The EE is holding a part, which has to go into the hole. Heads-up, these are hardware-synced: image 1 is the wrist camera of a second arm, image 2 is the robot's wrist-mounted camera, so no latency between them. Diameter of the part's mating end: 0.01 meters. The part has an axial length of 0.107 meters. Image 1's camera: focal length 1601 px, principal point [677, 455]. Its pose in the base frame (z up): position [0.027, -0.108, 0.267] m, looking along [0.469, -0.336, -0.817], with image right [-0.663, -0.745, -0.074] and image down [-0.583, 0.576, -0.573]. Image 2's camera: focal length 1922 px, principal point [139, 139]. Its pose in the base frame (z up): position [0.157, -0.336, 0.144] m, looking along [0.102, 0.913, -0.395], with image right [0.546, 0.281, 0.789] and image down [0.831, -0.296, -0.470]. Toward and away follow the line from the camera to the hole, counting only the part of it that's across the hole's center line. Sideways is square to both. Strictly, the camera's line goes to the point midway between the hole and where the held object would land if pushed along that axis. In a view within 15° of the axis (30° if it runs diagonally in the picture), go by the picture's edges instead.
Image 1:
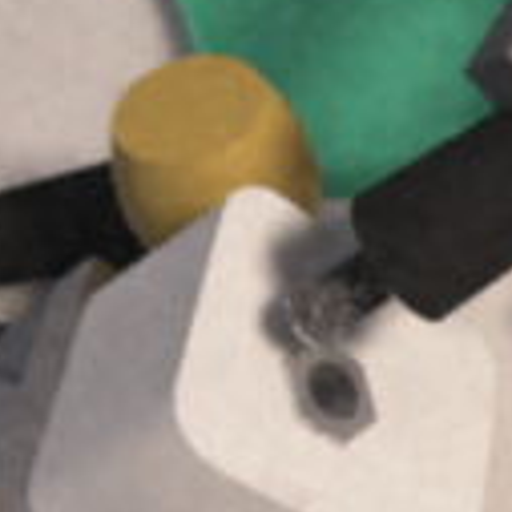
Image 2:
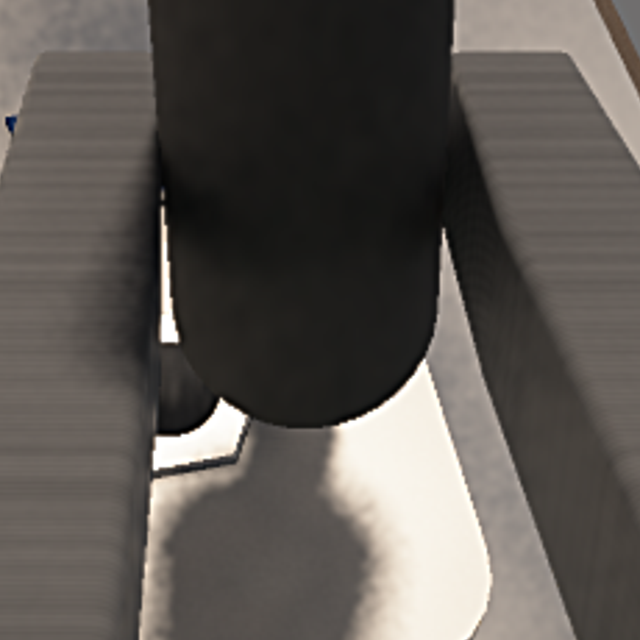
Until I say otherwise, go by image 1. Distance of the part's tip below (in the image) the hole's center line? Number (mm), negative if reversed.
-12.2

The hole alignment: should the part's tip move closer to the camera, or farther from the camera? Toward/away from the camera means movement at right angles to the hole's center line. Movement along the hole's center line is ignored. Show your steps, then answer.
Image 1: tip at [303, 321], hole at [333, 390]
Image 2: tip at [304, 350], hole at [167, 388]
Let g be the gap along the axis, d the offset away from image 1's camera, and s the offset downward in image 1
s ≈ -12.2 mm
In image 1 it looks 1.6 mm out along the axis: 0.73 g + 0.68 d + 0.02 s = 1.6
In image 2 it looks 4.1 mm out along the axis: 0.46 g - 0.82 d + 0.34 s = 4.1
Solving: g = 7.8 mm, d = -5.7 mm
Answer: Farther

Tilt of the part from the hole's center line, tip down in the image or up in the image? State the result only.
Down

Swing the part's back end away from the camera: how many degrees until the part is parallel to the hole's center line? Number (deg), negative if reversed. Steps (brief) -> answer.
Tip at [303, 321]
30 mm back along its center line: [447, 226]
If it were straight, that would be at [428, 243]
The difference has a component of 31.8 px farther from the camera
At about 3.9 px/mm, that's 31.8 / 3.9 = 8.2 mm
Its back end leans asin(8.2 / 30) = 16° that way, so its tip points closer to the camera
Answer: -16
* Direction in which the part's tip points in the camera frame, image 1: [-0.83, 0.47, 0.31]
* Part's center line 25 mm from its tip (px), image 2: [303, 283]
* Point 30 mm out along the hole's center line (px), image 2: [171, 233]
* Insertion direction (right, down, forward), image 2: [0.00, 0.57, 0.82]
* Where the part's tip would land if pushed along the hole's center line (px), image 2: [299, 386]
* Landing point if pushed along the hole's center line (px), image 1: [273, 340]

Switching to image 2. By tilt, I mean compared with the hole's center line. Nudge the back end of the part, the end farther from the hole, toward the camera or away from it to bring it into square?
Away from it

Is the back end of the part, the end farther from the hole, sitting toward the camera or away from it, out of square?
Toward the camera
